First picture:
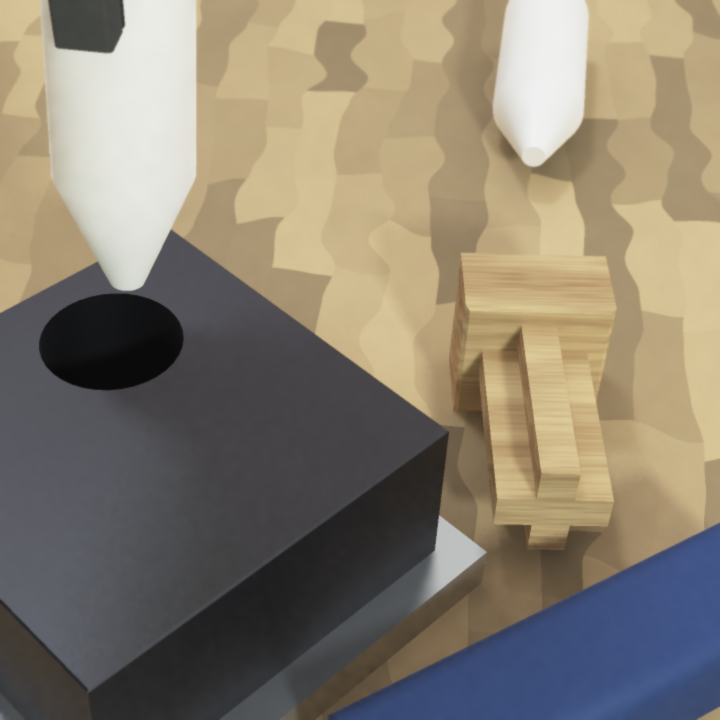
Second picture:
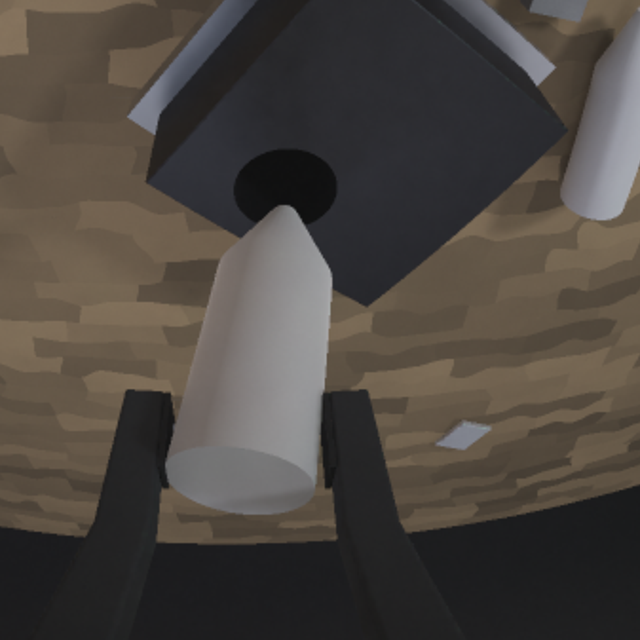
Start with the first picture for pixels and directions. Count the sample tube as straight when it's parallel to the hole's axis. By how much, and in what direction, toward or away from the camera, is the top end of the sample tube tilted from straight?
7.6° away from the camera
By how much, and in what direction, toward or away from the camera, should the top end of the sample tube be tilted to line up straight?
7.6° toward the camera
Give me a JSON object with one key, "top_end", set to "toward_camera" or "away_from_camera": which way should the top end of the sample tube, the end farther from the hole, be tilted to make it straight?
{"top_end": "toward_camera"}
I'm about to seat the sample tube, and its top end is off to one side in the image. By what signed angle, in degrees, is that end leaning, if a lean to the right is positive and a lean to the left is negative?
3.2°
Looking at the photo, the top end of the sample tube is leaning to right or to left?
right
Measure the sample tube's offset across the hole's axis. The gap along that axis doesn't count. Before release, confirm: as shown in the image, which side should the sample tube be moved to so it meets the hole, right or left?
Left
